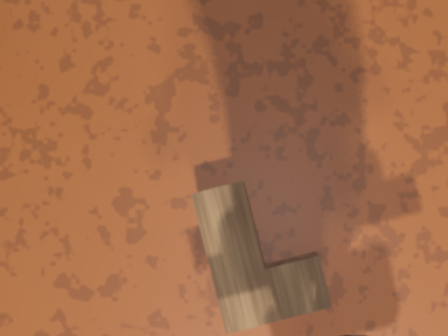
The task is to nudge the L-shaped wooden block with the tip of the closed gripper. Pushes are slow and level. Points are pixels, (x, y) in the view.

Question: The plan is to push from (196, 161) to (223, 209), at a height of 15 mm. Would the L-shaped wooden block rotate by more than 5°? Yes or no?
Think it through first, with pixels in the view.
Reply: In the view, it goes mostly down.
The center of mass is at (253, 263).
The push's line passes through the center of mass.
Pushing down, through the center of mass, slides it with almost no turn.
Answer: No
